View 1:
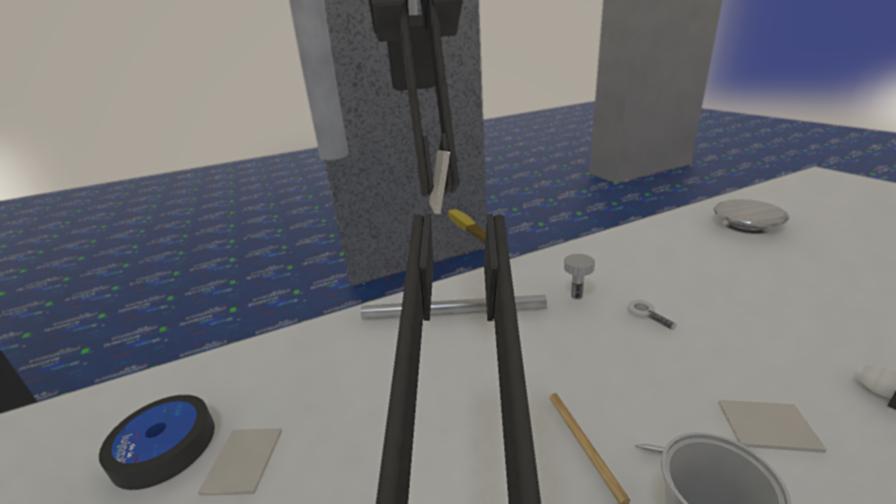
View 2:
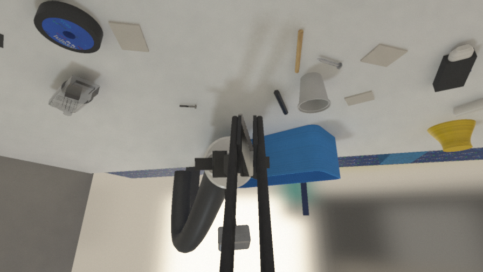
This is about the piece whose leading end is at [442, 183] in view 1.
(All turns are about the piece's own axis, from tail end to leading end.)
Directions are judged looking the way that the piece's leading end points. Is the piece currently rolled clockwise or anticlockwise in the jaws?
anticlockwise
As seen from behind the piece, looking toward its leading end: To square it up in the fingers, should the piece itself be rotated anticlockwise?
no
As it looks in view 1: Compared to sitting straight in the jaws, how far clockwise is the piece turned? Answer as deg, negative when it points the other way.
15
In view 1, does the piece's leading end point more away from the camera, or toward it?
toward
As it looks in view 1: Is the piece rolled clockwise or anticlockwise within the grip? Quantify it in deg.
clockwise, 15°
